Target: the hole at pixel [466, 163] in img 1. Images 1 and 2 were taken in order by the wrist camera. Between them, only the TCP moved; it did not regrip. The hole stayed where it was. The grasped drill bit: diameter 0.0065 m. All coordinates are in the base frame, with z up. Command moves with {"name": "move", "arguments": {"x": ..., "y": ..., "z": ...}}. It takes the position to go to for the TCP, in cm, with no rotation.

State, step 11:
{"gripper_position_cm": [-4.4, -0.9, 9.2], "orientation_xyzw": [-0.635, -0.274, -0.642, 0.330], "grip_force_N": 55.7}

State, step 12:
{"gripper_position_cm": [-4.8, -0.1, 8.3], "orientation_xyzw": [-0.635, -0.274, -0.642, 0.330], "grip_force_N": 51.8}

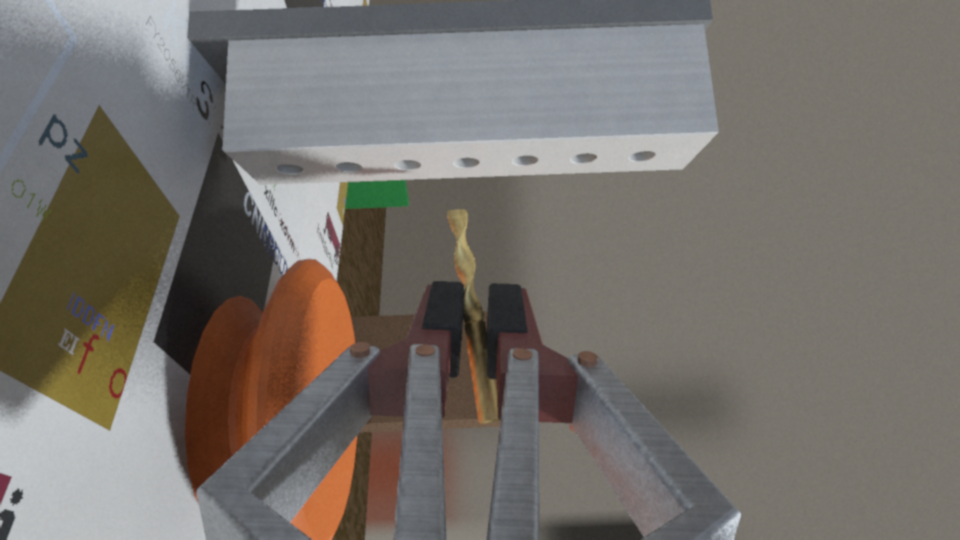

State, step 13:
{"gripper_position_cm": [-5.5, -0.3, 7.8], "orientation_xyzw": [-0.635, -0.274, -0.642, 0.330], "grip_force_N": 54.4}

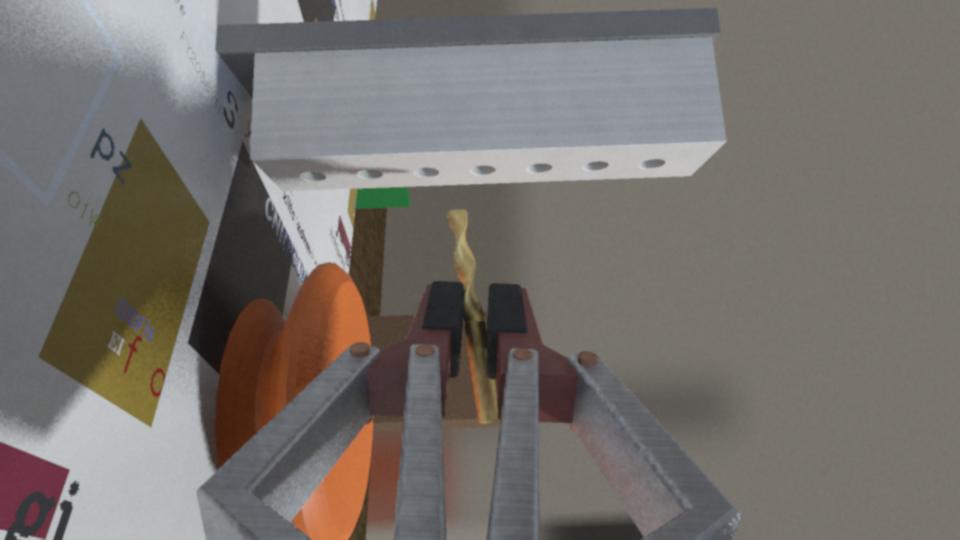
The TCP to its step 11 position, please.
{"name": "move", "arguments": {"x": -4.4, "y": -0.9, "z": 9.2}}
